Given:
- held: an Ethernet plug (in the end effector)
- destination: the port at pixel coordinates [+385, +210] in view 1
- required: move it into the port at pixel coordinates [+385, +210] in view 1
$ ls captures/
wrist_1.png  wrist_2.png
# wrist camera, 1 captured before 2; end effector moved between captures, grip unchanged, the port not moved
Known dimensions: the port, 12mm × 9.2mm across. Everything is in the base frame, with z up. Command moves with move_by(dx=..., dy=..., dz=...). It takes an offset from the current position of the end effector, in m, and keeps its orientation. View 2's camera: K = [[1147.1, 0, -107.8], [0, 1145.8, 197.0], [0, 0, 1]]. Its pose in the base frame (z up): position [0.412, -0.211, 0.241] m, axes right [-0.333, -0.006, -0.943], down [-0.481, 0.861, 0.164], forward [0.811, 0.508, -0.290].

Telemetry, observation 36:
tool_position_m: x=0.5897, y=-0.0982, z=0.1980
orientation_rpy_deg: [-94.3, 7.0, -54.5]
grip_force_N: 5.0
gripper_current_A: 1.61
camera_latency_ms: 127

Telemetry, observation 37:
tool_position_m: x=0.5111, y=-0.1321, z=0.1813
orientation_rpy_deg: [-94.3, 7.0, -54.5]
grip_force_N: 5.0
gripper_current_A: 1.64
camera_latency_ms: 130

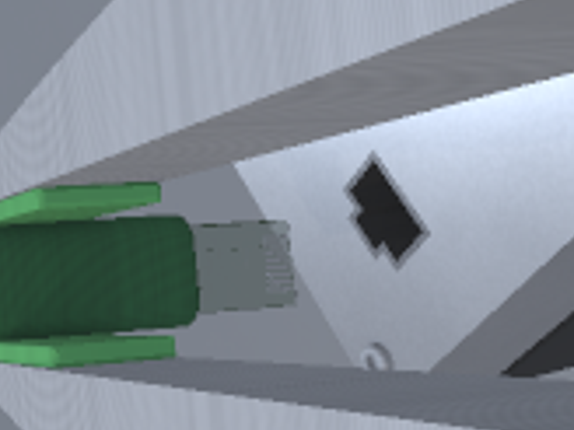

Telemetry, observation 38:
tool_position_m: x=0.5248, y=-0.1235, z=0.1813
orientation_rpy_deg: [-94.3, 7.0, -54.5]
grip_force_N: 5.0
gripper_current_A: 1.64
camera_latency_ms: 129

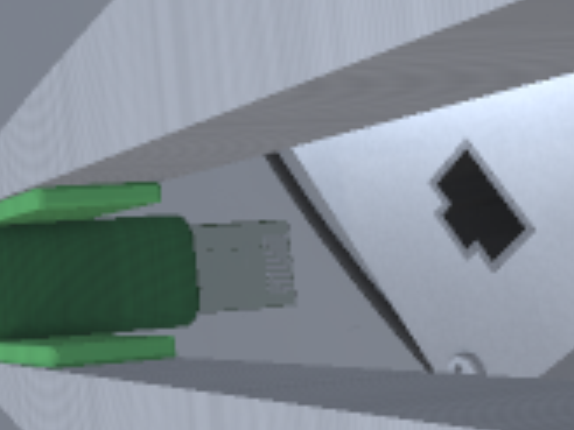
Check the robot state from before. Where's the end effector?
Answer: x=0.5248, y=-0.1235, z=0.1813
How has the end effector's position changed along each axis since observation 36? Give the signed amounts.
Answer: x=-0.0649, y=-0.0253, z=-0.0167
